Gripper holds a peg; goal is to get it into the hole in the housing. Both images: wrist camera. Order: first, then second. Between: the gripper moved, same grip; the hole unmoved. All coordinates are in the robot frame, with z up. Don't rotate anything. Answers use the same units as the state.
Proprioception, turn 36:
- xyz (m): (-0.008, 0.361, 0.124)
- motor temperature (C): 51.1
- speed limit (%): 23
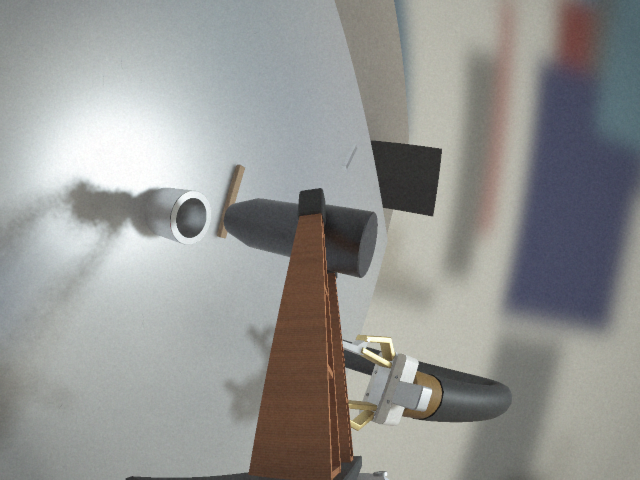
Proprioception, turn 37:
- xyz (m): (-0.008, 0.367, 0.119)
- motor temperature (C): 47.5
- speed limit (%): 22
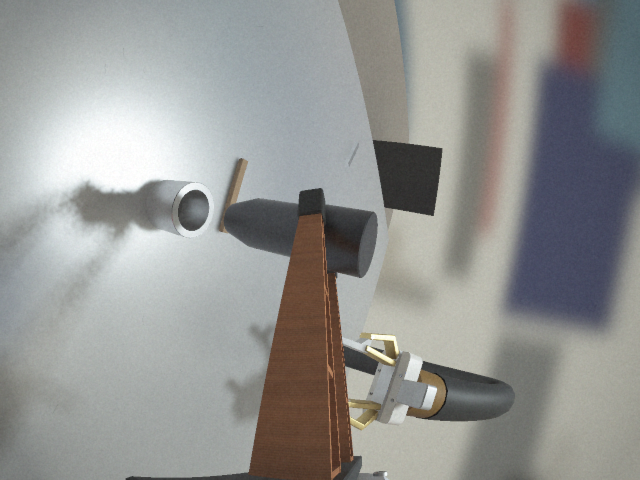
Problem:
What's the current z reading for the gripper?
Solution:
0.119 m
